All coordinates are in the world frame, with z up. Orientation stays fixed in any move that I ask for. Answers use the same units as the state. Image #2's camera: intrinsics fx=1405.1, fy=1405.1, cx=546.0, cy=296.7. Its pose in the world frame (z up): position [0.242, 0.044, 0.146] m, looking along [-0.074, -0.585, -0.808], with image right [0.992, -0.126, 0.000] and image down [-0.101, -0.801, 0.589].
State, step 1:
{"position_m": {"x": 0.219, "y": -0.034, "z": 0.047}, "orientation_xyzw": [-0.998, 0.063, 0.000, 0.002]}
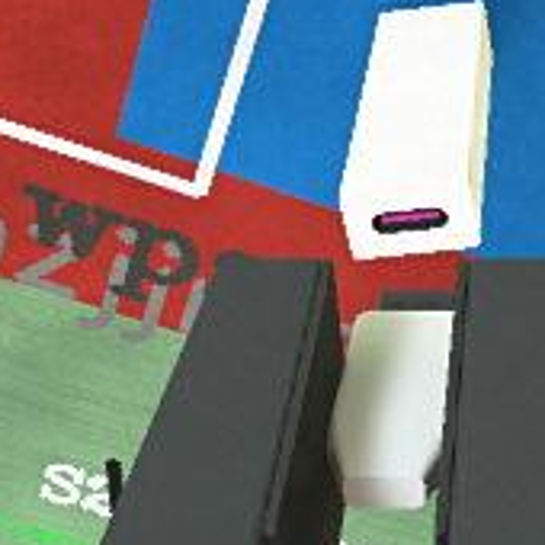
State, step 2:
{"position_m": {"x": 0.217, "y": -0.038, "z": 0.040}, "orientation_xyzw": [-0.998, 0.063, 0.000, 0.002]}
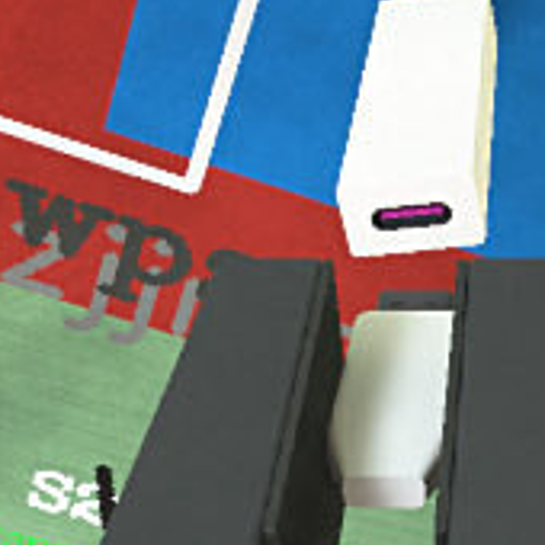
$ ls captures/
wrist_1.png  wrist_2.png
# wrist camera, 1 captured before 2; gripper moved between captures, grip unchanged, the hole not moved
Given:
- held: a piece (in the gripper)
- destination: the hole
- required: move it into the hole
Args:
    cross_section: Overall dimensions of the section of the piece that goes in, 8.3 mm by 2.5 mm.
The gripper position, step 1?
{"x": 0.219, "y": -0.034, "z": 0.047}
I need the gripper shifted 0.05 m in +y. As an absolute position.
{"x": 0.217, "y": 0.012, "z": 0.040}
